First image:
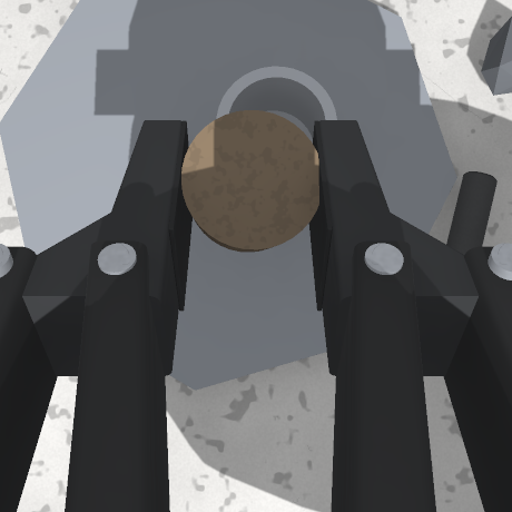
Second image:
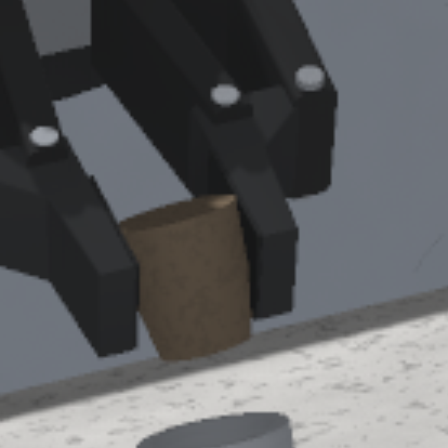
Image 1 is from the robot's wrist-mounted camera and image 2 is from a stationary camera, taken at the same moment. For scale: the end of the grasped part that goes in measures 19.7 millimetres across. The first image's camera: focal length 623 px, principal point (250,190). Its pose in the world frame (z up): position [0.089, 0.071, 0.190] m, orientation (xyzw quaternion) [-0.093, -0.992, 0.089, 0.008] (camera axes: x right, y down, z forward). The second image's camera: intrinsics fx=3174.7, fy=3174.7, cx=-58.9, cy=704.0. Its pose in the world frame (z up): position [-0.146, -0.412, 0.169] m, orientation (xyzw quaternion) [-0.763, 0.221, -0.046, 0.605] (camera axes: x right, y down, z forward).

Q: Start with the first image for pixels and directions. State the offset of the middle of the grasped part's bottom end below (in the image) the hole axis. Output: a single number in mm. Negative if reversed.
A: 18.1

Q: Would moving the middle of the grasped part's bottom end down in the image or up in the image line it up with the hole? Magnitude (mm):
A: Up, 18.1 mm

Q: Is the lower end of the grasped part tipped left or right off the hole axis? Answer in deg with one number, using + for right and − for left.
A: -4

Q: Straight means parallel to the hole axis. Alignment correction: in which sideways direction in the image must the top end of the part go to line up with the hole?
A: Left

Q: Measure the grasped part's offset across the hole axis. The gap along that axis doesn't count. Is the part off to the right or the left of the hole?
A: It's off to the left.

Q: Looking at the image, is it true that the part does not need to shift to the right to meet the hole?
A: No

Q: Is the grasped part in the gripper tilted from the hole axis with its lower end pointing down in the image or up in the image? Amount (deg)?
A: 0°
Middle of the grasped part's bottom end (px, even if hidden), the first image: (243,203)
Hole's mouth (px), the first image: (276,123)
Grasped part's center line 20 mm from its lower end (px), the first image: (251,182)
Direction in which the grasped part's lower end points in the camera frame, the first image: [-0.07, 0.18, 0.98]
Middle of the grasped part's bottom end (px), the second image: (206,346)
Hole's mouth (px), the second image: (212,432)
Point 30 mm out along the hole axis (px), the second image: (179,248)
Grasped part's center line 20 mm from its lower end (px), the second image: (176,229)
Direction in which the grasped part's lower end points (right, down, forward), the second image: [0.26, 0.92, 0.28]
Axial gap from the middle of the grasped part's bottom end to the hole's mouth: 10.5 mm
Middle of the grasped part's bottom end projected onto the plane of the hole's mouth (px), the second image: (217,408)
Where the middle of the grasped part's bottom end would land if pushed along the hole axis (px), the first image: (244,211)
